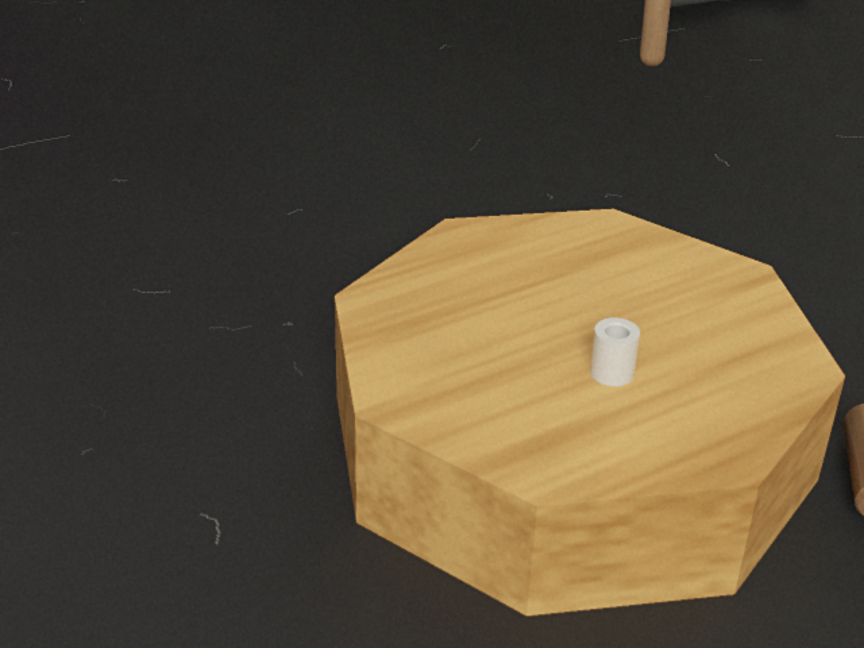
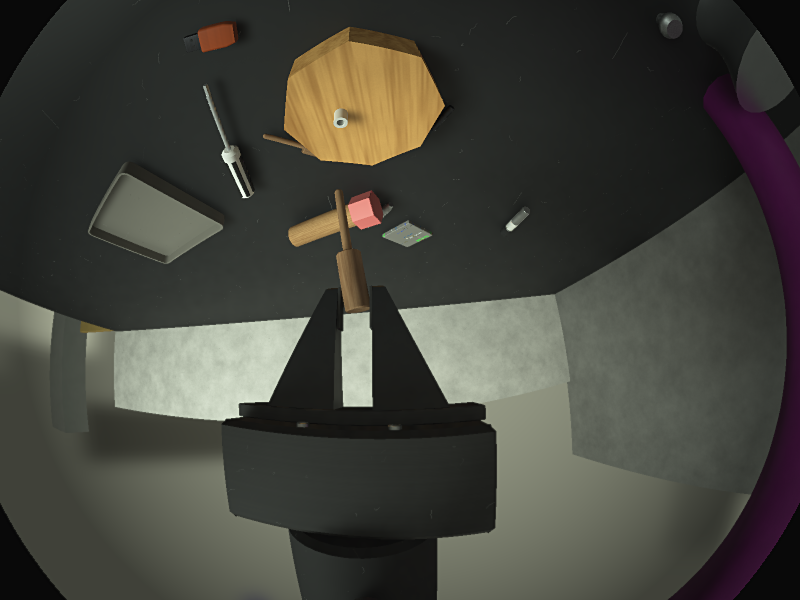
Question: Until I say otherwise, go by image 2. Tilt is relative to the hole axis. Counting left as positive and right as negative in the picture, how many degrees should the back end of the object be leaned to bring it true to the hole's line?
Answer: 7°
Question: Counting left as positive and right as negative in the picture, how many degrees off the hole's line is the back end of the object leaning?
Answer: -7°
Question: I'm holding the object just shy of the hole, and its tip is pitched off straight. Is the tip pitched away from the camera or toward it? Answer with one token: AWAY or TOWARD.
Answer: TOWARD
